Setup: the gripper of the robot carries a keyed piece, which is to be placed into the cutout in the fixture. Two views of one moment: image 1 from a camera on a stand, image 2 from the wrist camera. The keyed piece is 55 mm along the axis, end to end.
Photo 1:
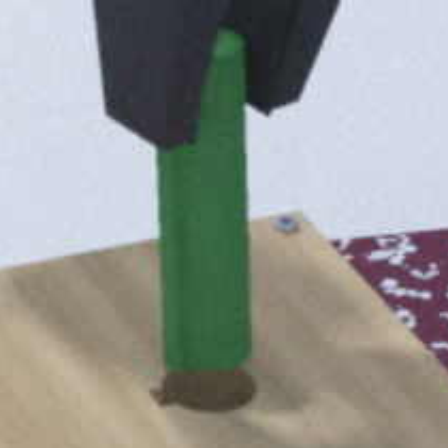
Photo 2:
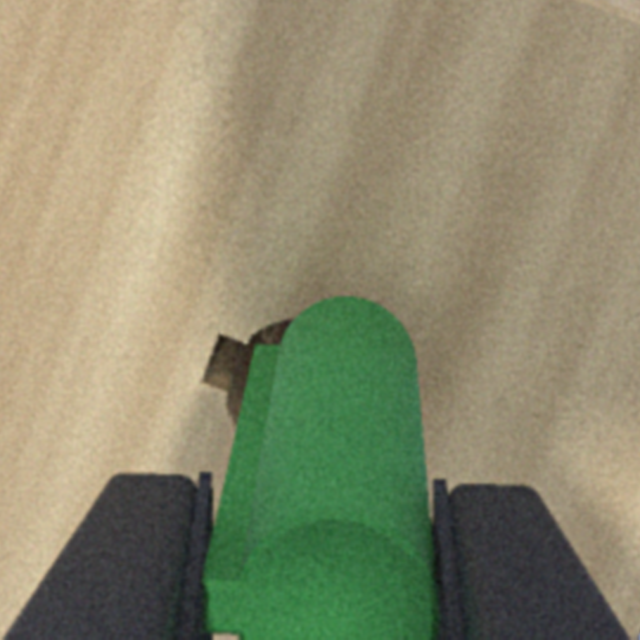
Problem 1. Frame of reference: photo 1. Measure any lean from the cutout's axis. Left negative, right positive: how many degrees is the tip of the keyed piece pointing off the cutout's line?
4°
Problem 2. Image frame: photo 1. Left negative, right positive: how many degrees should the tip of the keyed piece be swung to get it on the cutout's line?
-4°
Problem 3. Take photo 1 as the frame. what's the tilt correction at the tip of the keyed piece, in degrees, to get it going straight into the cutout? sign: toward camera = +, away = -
-6°
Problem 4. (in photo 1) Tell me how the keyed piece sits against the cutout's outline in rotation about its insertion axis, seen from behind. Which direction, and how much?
Counterclockwise, 20 degrees
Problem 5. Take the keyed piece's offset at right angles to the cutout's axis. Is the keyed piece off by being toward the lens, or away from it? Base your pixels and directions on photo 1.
Away from the lens, 6.2 mm.
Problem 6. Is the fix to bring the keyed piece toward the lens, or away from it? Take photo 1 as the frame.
Toward the lens, 6.2 mm.
